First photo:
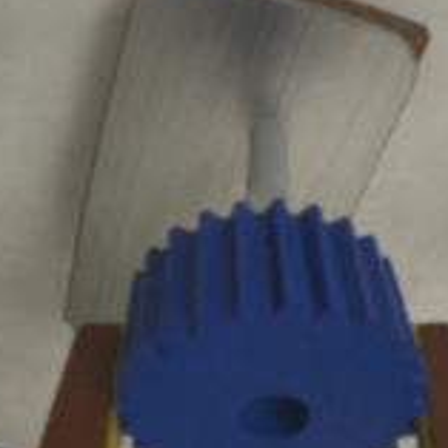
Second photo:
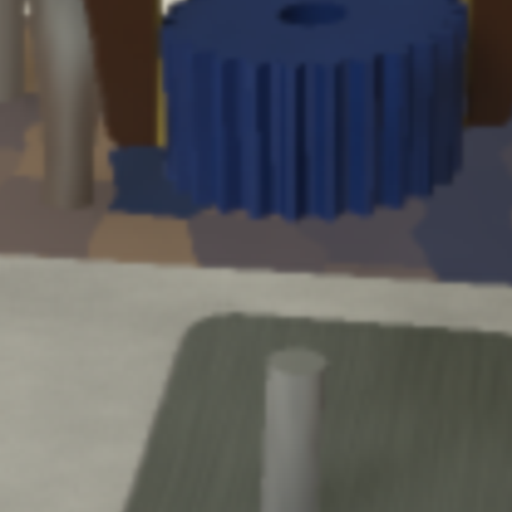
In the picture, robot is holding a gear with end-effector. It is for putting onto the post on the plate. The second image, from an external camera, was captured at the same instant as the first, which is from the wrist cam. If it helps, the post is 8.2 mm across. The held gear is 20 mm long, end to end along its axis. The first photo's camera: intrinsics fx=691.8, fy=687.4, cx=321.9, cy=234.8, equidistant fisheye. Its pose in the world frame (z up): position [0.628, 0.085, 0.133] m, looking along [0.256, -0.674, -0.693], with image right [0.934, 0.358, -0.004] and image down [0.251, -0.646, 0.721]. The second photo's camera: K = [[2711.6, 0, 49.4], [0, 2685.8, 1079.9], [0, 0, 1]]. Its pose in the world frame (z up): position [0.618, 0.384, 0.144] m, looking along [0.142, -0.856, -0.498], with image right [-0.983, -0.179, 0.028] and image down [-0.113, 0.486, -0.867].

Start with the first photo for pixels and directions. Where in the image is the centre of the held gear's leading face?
(264, 311)
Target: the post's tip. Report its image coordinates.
(267, 205)
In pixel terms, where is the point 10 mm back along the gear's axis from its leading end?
(268, 361)
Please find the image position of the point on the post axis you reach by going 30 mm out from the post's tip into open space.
(267, 319)
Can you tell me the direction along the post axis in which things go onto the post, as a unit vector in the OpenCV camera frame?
[-0.06, -0.59, 0.81]
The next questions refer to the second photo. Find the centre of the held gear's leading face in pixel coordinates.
(313, 163)
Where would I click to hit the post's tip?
(297, 361)
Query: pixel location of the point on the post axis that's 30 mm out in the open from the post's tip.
(309, 153)
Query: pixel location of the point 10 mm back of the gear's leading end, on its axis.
(312, 89)
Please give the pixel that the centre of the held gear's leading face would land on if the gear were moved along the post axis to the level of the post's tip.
(301, 363)
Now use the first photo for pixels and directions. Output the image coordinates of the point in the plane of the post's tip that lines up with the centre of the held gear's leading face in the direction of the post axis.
(265, 202)
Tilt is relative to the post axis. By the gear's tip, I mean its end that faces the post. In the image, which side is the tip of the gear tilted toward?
Left
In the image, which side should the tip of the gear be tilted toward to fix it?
Right
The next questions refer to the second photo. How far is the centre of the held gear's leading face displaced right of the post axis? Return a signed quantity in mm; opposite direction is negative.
+1
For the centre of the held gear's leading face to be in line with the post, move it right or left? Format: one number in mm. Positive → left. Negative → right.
+1
